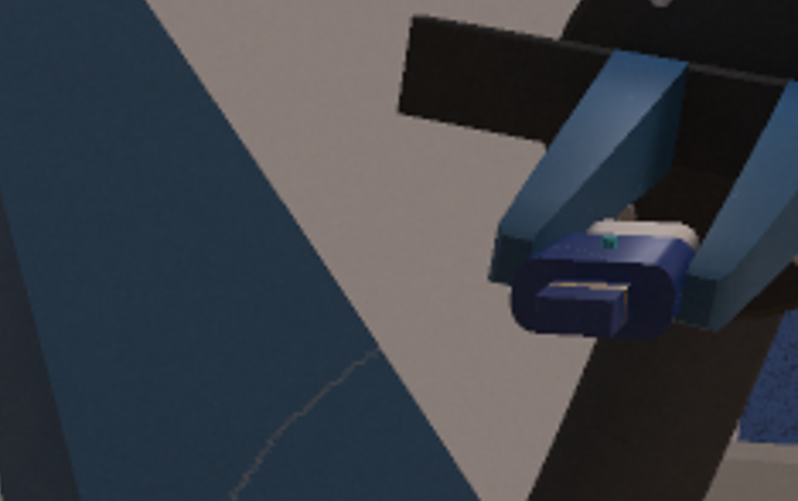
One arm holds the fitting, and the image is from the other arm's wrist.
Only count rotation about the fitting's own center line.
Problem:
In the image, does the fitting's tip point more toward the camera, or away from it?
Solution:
toward
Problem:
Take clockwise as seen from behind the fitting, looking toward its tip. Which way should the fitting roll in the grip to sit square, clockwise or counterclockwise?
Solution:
counterclockwise
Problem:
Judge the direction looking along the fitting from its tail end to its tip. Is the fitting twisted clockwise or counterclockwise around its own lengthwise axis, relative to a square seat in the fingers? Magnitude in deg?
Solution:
clockwise, 9 deg
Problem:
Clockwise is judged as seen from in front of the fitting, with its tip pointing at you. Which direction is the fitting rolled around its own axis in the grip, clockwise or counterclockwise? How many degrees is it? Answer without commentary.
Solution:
counterclockwise, 9 deg
